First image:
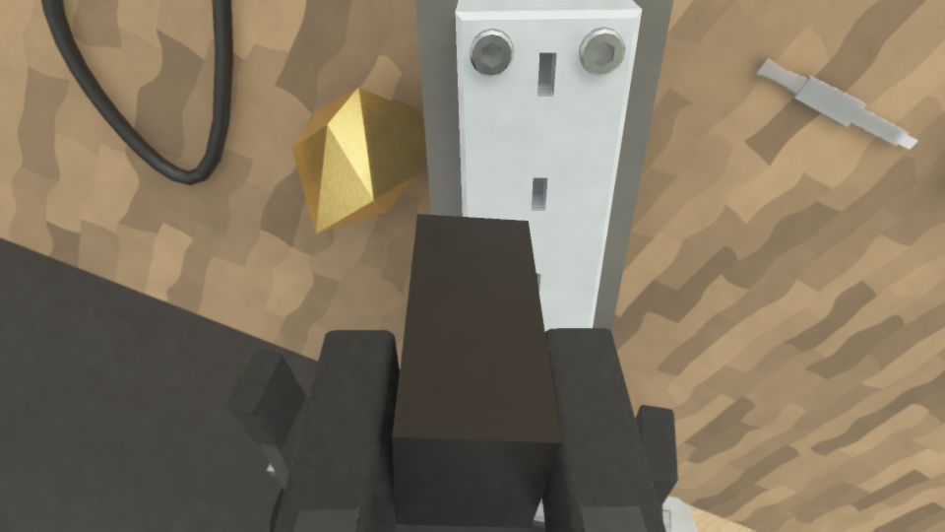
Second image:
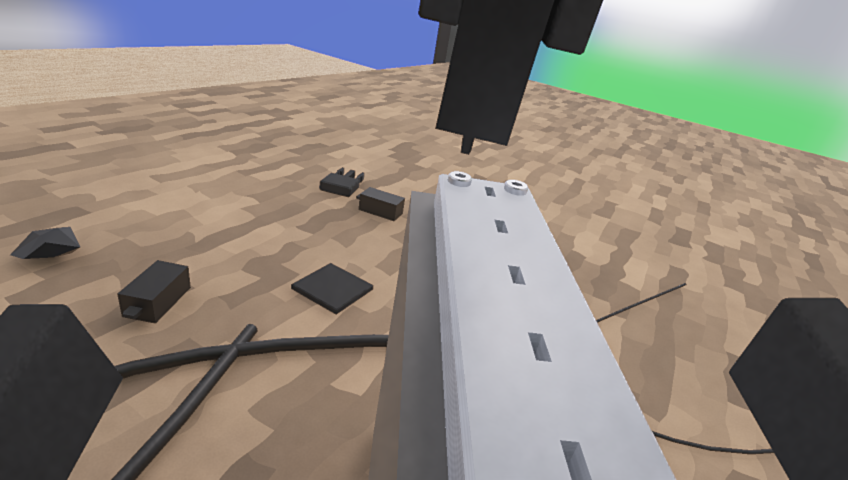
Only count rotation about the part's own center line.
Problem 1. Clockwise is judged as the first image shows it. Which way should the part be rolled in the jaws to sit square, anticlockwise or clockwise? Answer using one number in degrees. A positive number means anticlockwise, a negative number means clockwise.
5

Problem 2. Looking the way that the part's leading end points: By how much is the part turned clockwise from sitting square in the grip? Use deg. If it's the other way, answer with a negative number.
5

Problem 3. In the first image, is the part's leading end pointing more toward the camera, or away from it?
away
